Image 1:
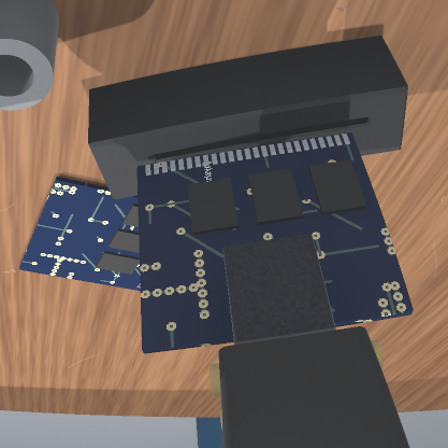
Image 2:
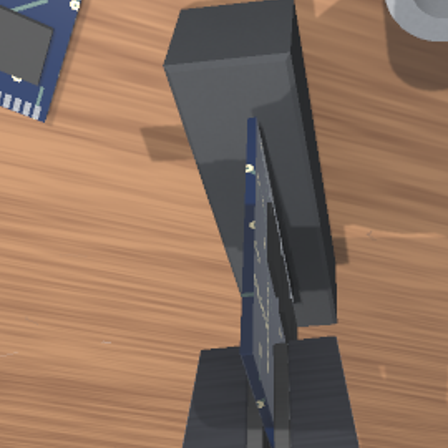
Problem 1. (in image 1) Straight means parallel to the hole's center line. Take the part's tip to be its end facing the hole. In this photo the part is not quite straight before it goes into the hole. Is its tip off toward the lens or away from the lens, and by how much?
Away from the lens, 3.4°
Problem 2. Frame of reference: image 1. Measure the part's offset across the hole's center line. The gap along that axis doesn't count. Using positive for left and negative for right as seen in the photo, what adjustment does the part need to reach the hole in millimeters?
-4.8 mm
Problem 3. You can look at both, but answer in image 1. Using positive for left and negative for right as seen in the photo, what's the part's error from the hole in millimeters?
+4.8 mm
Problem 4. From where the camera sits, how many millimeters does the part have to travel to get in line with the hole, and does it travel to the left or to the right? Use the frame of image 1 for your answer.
4.8 mm, to the right
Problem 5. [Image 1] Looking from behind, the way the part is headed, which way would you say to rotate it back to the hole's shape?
Counterclockwise.
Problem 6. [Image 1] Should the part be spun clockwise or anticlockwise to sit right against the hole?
anticlockwise
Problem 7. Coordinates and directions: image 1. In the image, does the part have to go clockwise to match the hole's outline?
No.
